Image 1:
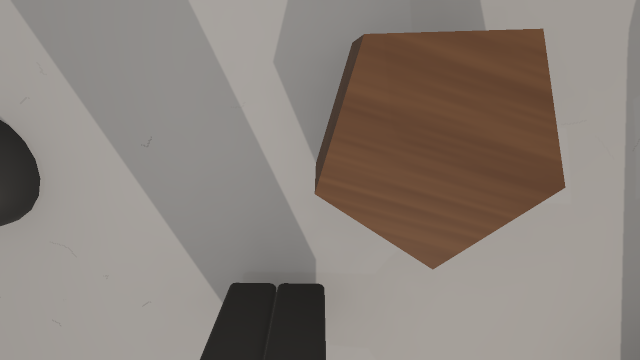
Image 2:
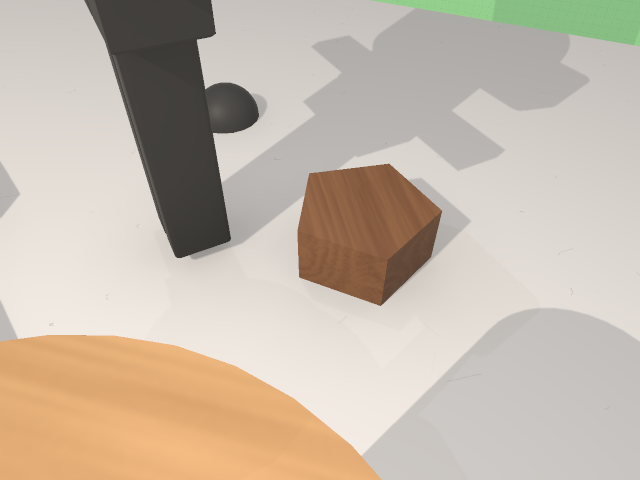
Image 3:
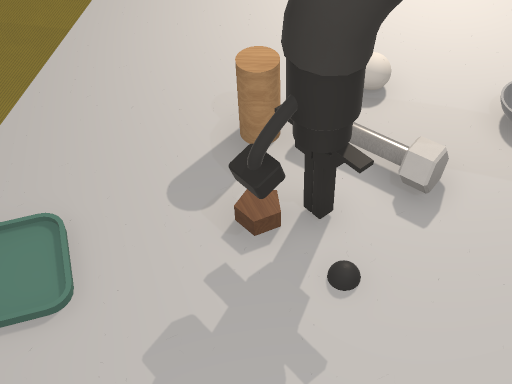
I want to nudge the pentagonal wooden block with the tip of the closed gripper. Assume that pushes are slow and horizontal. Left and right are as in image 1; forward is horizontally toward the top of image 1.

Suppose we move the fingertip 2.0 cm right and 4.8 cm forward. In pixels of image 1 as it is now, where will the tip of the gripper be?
(351, 154)

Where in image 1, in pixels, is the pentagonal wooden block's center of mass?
(425, 139)

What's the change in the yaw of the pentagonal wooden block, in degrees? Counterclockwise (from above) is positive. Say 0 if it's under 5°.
-16
